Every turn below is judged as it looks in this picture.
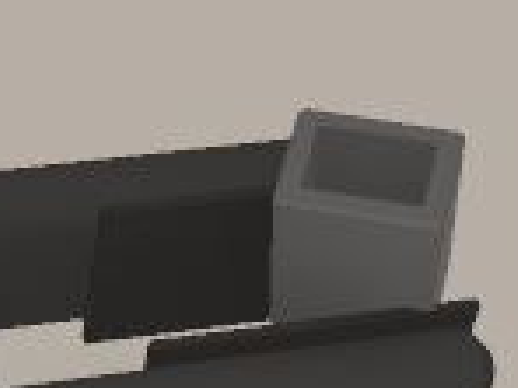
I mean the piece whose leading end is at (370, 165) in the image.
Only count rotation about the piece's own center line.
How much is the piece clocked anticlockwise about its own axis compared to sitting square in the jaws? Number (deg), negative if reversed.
-29.4
